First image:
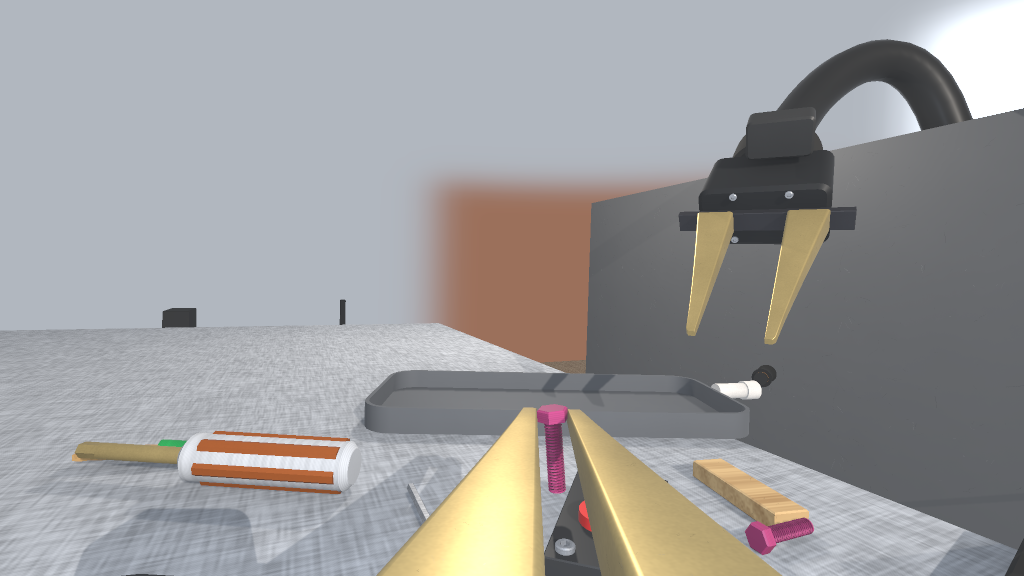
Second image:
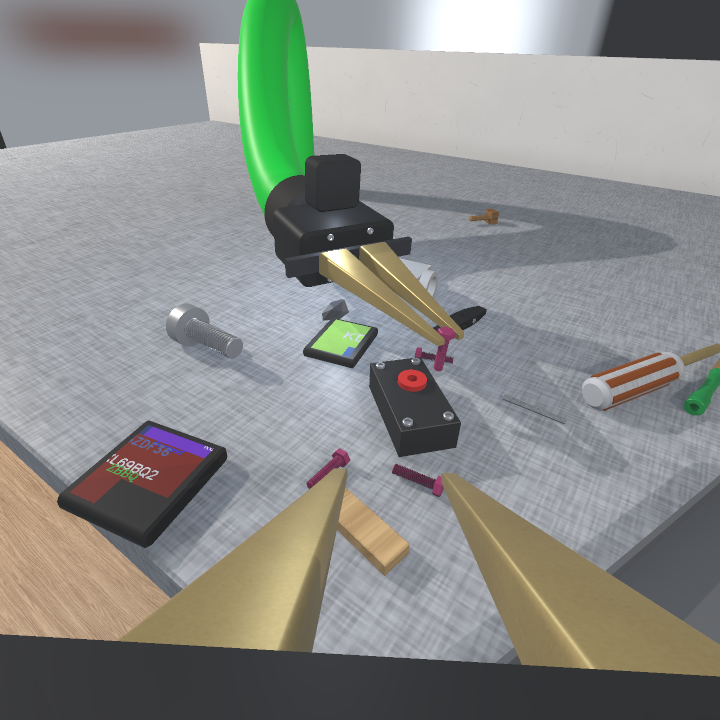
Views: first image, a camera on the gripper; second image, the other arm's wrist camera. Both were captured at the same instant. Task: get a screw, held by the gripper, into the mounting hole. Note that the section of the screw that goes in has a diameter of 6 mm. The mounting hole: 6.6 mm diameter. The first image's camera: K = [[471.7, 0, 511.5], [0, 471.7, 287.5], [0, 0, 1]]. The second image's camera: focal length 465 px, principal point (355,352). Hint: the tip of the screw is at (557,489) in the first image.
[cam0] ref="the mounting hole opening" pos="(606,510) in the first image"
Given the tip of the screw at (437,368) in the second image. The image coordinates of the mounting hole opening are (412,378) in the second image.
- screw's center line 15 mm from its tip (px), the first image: (554,445)
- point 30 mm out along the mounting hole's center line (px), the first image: (609,419)
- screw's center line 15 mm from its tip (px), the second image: (442,348)
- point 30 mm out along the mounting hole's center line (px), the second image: (417,337)
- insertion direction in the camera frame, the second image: [-0.02, 0.83, 0.56]
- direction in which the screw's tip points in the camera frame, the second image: [-0.11, 0.85, 0.52]
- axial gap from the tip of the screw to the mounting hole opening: 4.3 mm
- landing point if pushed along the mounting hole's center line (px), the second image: (437,374)
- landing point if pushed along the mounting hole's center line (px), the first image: (556,502)
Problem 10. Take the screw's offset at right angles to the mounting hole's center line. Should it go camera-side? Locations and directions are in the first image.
Yes.
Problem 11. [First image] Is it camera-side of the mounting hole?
No.
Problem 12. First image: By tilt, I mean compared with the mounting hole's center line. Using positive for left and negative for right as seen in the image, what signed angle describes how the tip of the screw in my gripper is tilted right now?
-5°
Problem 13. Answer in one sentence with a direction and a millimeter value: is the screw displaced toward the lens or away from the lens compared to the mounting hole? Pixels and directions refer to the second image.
It is displaced 7.2 mm away from the lens.
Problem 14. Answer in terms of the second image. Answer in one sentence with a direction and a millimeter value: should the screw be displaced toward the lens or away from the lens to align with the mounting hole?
It should be displaced 7.2 mm toward the lens.
